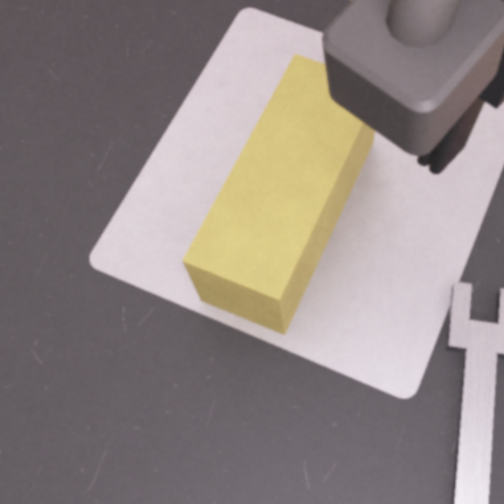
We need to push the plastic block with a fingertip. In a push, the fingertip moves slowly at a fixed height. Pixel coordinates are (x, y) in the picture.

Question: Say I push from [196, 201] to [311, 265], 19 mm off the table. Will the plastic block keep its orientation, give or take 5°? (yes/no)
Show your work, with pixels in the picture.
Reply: In the picture, it goes mostly right.
The center of mass is at [289, 194]. Projected to the push's height, it's at [290, 206].
The push's line passes below the center of mass.
Pushing right, below the center of mass, turns it counterclockwise.
Answer: no
